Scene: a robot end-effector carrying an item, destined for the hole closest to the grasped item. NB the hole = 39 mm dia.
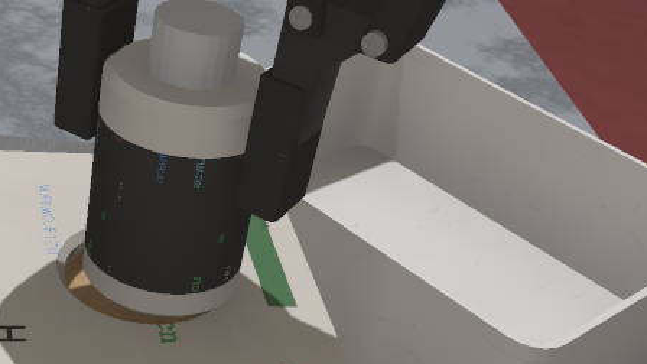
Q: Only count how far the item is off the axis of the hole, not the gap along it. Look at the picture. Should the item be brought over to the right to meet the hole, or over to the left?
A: left

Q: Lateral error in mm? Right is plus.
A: 4.1 mm

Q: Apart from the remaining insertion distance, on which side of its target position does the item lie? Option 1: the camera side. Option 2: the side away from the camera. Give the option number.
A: 1

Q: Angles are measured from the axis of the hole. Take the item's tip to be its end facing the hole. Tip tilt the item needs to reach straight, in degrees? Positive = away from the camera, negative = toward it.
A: +2°
